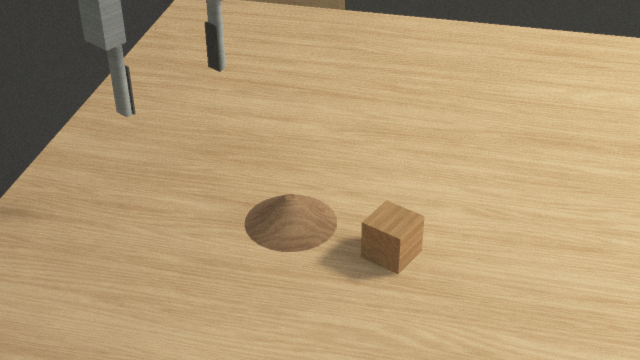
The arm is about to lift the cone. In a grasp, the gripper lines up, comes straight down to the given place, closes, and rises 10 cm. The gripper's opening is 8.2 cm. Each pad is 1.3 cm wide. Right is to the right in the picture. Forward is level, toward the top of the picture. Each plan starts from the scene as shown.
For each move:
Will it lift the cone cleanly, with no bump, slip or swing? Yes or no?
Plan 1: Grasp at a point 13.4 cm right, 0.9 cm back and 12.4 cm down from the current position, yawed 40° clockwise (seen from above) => No
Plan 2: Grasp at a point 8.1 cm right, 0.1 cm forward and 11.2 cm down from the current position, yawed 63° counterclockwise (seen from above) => No
